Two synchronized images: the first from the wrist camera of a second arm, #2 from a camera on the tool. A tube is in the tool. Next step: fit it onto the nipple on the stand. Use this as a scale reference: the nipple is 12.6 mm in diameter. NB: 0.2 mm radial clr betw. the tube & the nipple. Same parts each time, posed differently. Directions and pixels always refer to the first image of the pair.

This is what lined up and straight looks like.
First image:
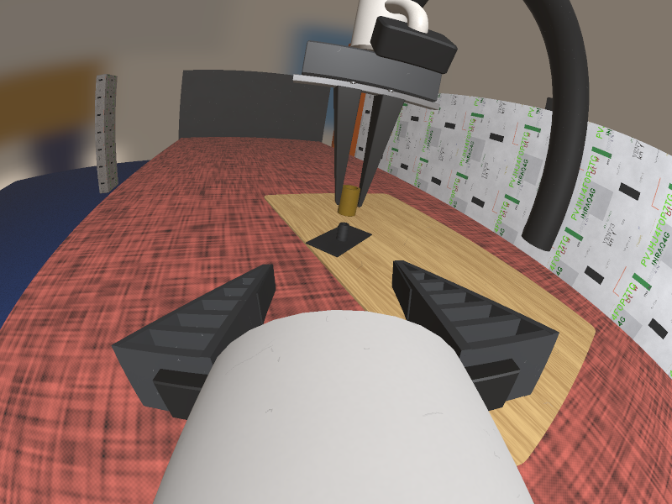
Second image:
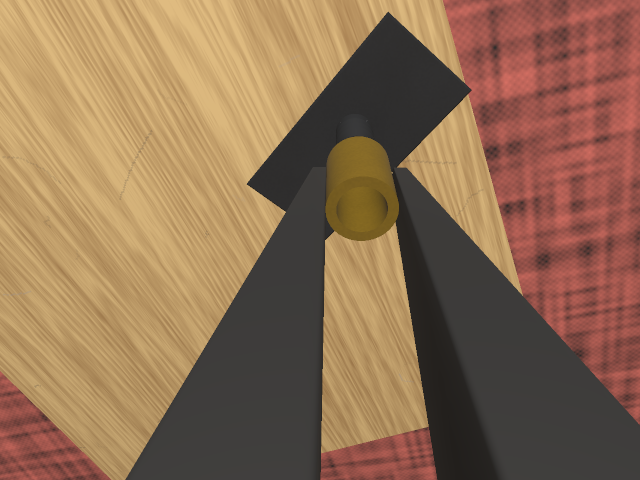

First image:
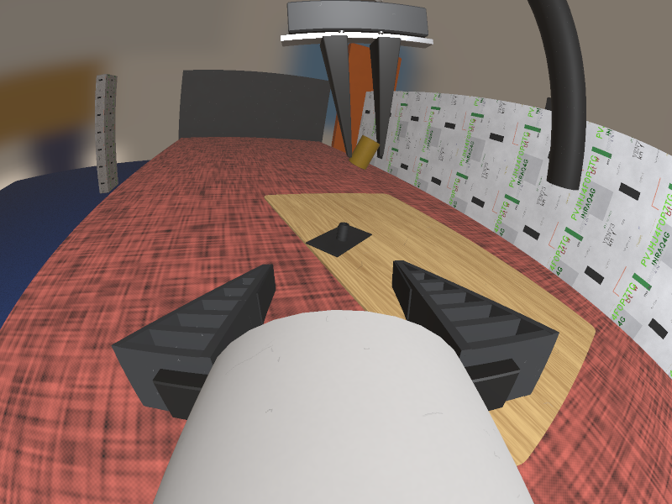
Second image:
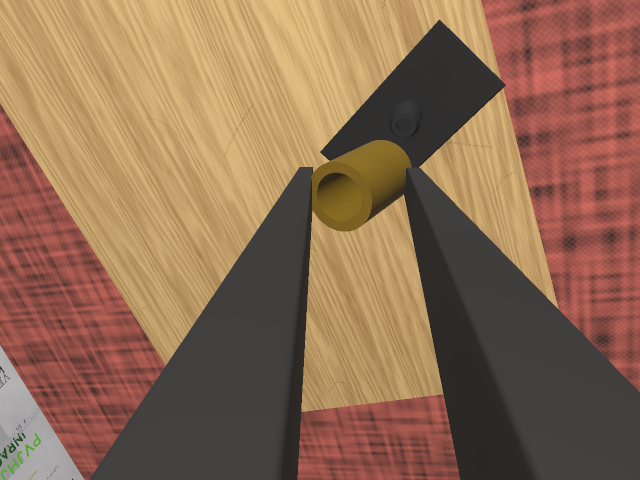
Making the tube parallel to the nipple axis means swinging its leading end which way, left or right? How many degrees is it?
right, 18°

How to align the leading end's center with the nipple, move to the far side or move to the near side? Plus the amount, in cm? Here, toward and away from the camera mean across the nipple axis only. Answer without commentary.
far side, 0.4 cm
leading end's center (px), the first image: (357, 164)
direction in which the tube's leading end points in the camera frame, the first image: [-0.45, 0.75, 0.47]

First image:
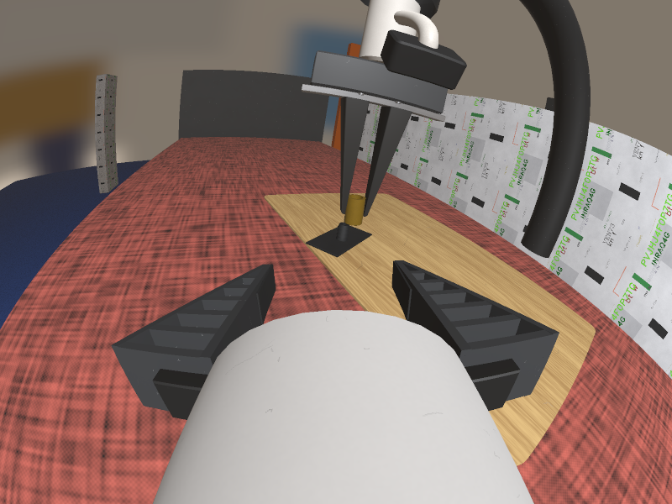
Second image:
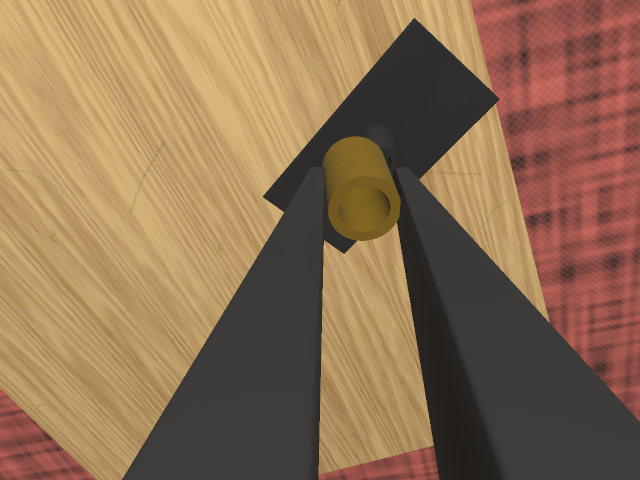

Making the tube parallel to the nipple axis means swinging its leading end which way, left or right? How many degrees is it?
left, 3°

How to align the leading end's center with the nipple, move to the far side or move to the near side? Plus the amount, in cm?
near side, 0.2 cm
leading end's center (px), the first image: (352, 222)
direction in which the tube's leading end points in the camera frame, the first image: [-0.10, 0.86, 0.50]
